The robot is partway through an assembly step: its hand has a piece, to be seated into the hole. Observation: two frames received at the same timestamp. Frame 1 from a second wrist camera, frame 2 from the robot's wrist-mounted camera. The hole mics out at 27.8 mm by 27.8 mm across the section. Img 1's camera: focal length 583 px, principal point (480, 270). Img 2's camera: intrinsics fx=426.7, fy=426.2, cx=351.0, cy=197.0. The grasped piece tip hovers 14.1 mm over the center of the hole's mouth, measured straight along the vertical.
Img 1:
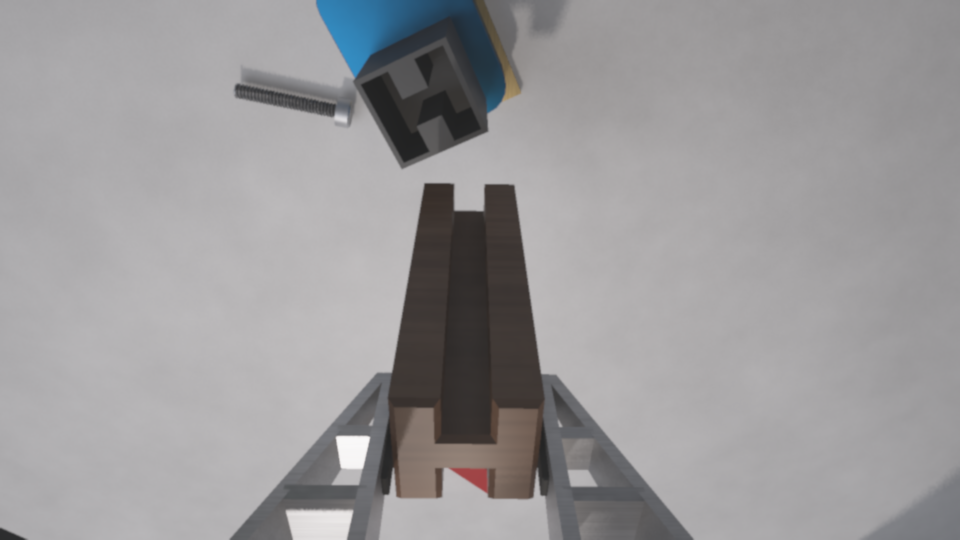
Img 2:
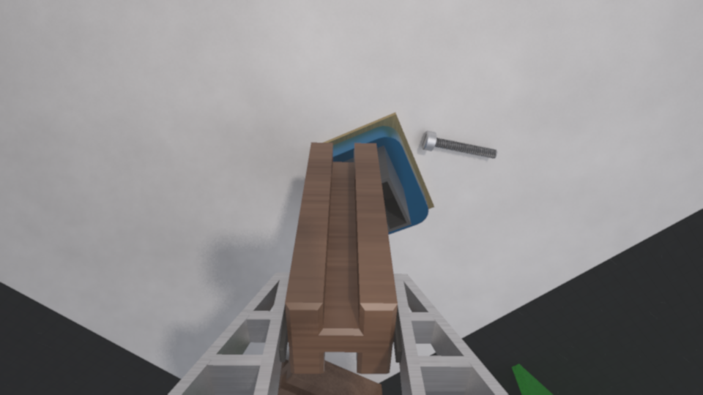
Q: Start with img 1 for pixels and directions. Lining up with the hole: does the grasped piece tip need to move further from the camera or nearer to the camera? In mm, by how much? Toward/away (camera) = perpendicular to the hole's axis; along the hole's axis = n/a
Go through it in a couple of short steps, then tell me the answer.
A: Img 1: tip at (468, 221), hole at (422, 107)
Img 2: tip at (343, 170), hole at (372, 212)
Let g be the gap along the axis, d the offset away from img 1's camera, and s the offset to the right in img 1
s ≈ 18.2 mm
In img 1 it looks 30.2 mm out along the axis: 0.3 g + 0.94 d - 0.15 s = 30.2
In img 2 it looks -19.6 mm out along the axis: 0.57 g - 0.8 d - 0.18 s = -19.6
Solving: g = 14.2 mm, d = 30.5 mm
=> Nearer, 30.5 mm
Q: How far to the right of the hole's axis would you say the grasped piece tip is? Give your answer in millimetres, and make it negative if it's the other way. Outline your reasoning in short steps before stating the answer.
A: Tip at (468, 221), hole at (422, 107)
Gap along the axis ≈ 14.1 mm
Pushed straight in, it lands at (469, 202)
Its miss has a component of 56.3 px to the right
Scale that way ≈ 3.09 px/mm
Offset = 56.3 / 3.09 = 18.2 mm
=> +18.2
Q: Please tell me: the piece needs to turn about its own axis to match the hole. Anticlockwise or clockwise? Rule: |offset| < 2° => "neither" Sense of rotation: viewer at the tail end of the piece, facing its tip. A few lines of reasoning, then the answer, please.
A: Across its tip, its midline runs from (429, 221) to (508, 222)
Matched to the hole, that would run from (433, 235) to (505, 207)
So it's rolled about 25° clockwise
=> Anticlockwise
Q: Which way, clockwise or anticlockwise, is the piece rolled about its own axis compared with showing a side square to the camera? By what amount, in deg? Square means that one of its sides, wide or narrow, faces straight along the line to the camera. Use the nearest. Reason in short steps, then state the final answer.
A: Across its tip, its midline runs from (429, 221) to (508, 222)
Square to the camera, that would run from (429, 221) to (508, 222)
So it's rolled about 0°
=> 0°
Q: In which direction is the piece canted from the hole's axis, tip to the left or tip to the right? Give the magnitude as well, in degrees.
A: 0°
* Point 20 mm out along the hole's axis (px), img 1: (416, 129)
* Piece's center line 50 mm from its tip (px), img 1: (467, 316)
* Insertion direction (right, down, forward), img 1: [-0.01, -0.54, 0.84]
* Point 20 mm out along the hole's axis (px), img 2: (374, 236)
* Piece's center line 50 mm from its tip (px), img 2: (342, 240)
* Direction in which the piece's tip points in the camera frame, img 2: [-0.01, -0.54, 0.84]
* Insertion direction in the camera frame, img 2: [-0.01, -0.54, 0.84]
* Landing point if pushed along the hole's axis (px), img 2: (343, 155)
